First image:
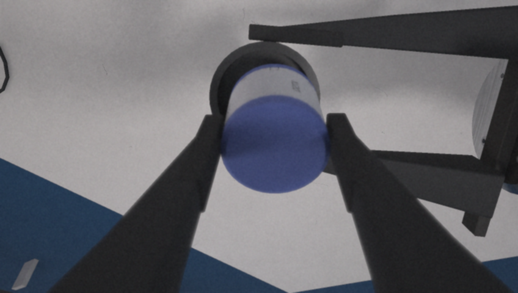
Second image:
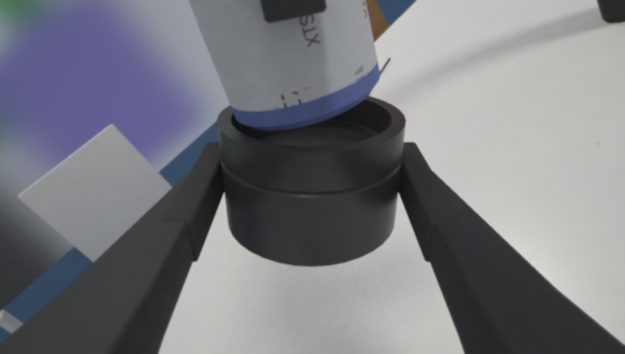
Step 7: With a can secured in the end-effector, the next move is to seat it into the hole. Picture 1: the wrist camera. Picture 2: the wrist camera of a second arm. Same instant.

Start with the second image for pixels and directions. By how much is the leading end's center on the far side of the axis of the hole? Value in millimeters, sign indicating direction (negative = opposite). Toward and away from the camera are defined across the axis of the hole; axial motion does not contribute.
-4
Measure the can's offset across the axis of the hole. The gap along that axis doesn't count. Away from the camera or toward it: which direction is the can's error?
Toward the camera.
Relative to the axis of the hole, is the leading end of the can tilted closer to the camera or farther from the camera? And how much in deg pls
Farther, 2.5°
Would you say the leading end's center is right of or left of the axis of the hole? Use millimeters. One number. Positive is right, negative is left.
-1
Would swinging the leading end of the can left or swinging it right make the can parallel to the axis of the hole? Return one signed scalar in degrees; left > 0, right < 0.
15.8
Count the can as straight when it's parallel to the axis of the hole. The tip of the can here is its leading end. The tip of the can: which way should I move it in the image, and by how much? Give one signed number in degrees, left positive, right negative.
15.8°
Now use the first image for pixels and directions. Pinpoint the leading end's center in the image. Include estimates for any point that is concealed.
(273, 104)
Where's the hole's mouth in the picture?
(264, 99)
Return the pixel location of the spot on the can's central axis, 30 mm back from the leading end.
(274, 143)
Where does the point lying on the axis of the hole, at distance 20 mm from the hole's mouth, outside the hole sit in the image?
(262, 108)
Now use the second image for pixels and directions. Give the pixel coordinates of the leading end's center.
(308, 99)
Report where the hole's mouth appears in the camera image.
(311, 114)
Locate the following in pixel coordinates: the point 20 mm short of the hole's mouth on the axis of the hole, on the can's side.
(311, 34)
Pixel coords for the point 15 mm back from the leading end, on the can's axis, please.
(290, 38)
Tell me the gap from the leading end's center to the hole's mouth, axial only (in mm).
5 mm
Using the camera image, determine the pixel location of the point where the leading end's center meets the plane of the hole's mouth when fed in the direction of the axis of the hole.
(308, 120)
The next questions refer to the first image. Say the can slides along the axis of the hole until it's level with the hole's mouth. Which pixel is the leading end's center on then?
(273, 101)
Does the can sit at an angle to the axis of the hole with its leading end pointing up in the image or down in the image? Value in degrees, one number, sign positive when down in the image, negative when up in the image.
-16.0
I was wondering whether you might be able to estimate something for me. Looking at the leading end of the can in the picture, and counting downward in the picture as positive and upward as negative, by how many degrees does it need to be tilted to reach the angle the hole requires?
+16.0°
